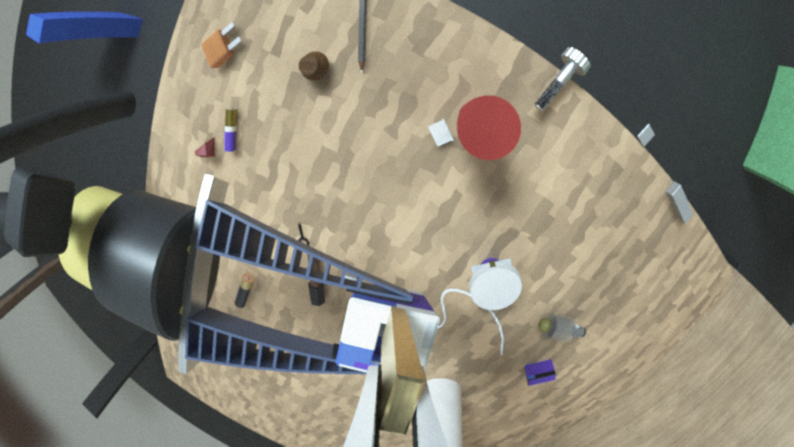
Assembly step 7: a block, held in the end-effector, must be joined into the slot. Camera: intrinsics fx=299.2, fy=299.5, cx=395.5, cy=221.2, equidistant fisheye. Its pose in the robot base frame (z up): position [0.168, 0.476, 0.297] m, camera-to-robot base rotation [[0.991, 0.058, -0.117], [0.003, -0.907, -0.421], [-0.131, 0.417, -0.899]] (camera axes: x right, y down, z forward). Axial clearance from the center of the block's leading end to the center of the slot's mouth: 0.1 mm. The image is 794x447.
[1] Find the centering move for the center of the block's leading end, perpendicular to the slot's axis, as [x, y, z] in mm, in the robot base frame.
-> [-2.1, -9.6, 5.5]
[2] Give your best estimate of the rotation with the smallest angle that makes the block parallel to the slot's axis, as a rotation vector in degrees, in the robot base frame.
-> [0, 0, 0]
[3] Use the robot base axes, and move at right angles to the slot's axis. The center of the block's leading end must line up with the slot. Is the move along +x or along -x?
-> -x
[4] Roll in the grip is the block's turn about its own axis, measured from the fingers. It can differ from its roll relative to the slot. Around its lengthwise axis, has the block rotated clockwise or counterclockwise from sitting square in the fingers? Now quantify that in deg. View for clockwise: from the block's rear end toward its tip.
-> Clockwise, 15°
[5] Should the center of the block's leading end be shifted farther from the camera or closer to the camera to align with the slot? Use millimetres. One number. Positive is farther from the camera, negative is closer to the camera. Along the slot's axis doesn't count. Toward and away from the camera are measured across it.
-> 10.7
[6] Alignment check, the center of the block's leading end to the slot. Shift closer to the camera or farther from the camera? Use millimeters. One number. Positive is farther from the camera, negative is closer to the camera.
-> 10.7
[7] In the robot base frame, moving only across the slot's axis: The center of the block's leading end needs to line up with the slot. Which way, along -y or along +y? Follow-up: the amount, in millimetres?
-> -y, 9.6 mm
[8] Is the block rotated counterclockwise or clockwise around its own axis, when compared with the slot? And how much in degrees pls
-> Clockwise, 1°
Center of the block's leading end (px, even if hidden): [393, 324]
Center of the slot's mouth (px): [387, 346]
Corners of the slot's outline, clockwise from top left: [380, 323], [404, 328], [393, 368], [371, 363]
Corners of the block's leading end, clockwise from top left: [392, 307], [403, 310], [394, 340], [383, 337]
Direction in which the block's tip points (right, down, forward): [-0.03, 0.05, 1.00]
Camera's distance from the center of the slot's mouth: 14.1 cm
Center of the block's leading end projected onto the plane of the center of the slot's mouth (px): [393, 324]
